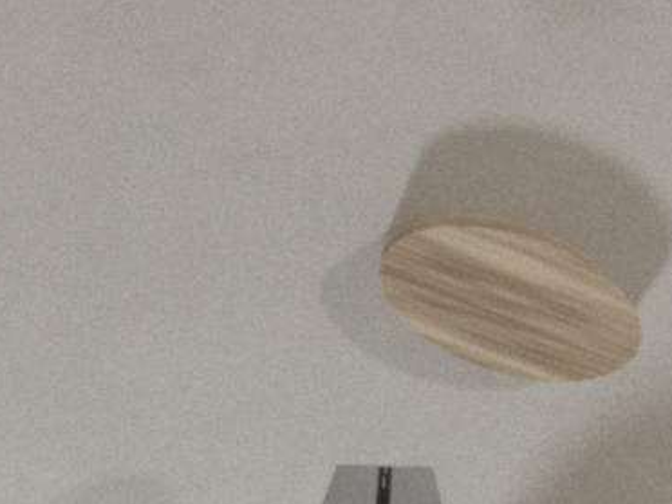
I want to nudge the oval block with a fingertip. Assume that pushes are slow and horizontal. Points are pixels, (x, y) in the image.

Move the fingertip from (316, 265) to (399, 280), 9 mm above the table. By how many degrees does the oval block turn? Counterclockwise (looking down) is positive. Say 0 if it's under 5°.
0

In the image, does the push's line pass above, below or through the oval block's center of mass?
Through it

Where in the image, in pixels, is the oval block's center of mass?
(509, 297)
